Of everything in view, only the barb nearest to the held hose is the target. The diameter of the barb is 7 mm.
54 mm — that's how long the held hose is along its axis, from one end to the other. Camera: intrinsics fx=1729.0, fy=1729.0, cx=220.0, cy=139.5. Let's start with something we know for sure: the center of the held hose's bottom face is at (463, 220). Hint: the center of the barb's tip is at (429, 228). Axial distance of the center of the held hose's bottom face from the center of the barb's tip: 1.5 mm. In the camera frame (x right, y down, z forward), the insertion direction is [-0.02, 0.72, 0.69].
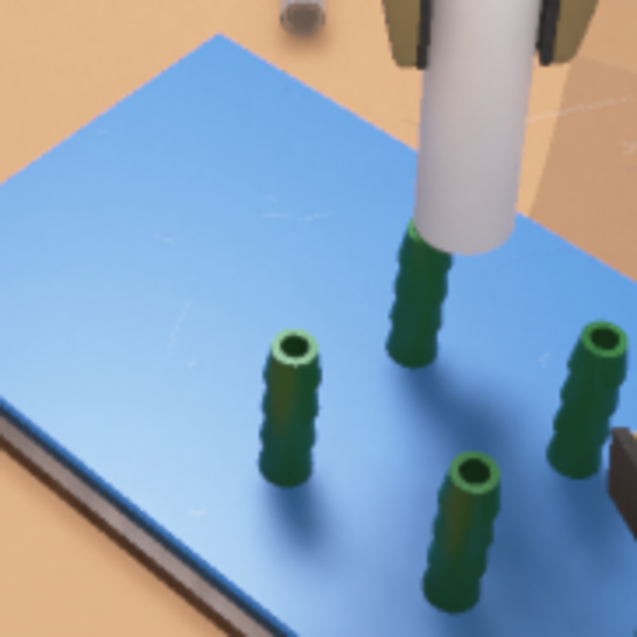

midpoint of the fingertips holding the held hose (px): (480, 53)
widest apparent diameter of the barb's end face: 45 px
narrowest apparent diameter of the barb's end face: 32 px
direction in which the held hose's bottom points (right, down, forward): [0.03, 0.75, 0.67]
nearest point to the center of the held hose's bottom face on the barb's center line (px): (430, 220)
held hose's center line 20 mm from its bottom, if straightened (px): (483, 98)
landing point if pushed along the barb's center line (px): (462, 229)
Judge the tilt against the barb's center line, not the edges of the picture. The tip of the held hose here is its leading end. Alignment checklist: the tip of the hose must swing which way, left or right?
left
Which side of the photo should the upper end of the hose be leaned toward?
The right.
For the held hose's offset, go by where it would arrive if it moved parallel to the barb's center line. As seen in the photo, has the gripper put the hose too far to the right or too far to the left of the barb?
It has put it too far to the right.
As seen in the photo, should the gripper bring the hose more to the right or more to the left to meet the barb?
It should bring it more to the left.
